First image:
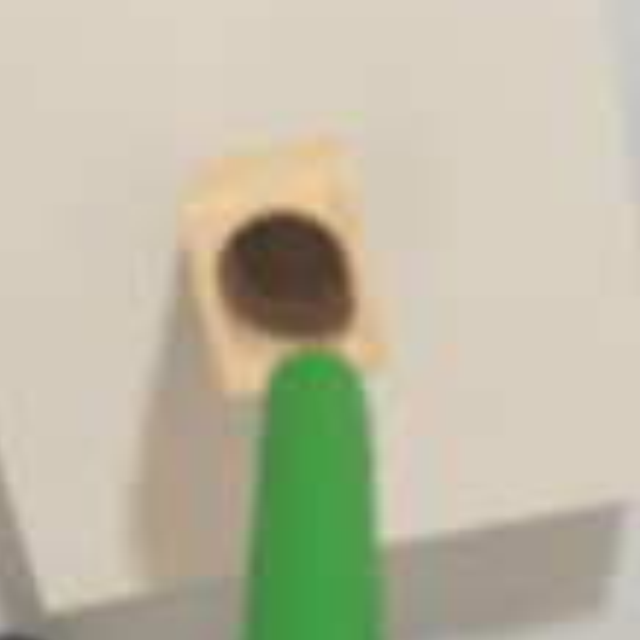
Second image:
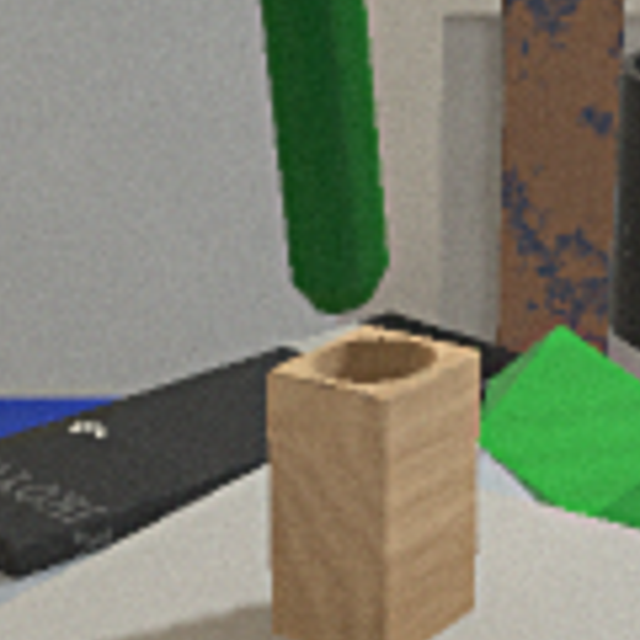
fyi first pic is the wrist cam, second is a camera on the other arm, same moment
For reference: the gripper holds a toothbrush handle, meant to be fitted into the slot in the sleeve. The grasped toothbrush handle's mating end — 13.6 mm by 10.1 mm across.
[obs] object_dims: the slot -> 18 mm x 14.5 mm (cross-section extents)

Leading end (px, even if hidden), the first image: [319, 394]
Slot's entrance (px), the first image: [285, 290]
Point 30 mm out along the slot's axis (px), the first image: [285, 364]
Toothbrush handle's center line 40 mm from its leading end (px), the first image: [316, 585]
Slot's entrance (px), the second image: [374, 359]
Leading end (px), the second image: [343, 302]
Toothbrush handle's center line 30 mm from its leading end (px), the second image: [319, 62]
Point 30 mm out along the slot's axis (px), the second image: [375, 129]
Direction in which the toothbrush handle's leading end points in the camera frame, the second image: [0.10, 0.88, 0.47]
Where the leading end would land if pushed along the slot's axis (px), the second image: [343, 382]
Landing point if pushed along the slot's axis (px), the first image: [317, 366]

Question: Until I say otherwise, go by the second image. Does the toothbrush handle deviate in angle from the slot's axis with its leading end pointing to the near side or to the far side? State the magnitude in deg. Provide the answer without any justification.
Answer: Far side, 3°

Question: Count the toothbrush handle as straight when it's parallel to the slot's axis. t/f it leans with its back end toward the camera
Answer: true

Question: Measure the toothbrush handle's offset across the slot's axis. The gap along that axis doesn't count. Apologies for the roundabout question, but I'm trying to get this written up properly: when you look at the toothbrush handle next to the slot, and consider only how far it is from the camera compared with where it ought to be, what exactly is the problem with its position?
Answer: It's too close to the camera

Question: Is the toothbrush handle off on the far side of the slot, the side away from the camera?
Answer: No

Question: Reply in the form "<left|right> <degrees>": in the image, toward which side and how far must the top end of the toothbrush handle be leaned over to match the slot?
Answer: right 5

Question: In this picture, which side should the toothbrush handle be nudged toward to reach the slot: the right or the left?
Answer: It should be nudged toward the right.

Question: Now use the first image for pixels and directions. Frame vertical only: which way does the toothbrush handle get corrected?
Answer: Toward the top

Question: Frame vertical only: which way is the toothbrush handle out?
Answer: Toward the bottom
